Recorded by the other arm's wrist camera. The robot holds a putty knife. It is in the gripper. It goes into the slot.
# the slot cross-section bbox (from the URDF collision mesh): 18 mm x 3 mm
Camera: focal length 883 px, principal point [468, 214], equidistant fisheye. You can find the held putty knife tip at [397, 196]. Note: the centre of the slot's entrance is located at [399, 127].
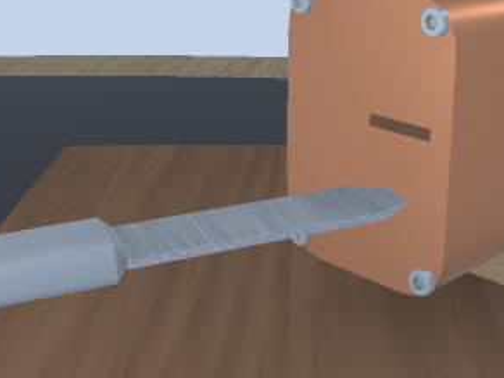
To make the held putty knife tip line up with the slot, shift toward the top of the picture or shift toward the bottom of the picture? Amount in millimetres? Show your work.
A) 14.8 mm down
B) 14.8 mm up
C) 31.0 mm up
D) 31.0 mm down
Leading end at [397, 196], slot at [399, 127]
Gap along the axis ≈ 4.3 mm
Pushed straight in, it lands at [410, 192]
Its miss has a component of 65.2 px toward the bottom of the picture
Scale that way ≈ 4.41 px/mm
Offset = 65.2 / 4.41 = 14.8 mm
So: B
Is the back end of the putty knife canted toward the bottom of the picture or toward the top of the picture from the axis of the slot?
Up
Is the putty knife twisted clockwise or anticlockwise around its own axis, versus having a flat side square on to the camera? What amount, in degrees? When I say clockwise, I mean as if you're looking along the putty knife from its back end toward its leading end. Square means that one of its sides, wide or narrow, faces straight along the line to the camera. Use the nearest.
Clockwise, 24°
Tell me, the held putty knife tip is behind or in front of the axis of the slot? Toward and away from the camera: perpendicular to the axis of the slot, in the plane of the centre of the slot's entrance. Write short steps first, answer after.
Leading end at [397, 196], slot at [399, 127]
Gap along the axis ≈ 4.3 mm
Pushed straight in, it lands at [410, 192]
Its miss has a component of 9.2 px away from the viewer
Scale that way ≈ 3.22 px/mm
Offset = 9.2 / 3.22 = 2.9 mm
So: Behind
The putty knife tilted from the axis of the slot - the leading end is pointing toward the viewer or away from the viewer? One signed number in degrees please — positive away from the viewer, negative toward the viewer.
-17
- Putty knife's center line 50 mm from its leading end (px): [183, 235]
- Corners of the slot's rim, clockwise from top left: [369, 113], [430, 129], [429, 142], [369, 125]
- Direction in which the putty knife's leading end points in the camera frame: [0.82, -0.16, 0.54]
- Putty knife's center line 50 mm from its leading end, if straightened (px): [222, 261]
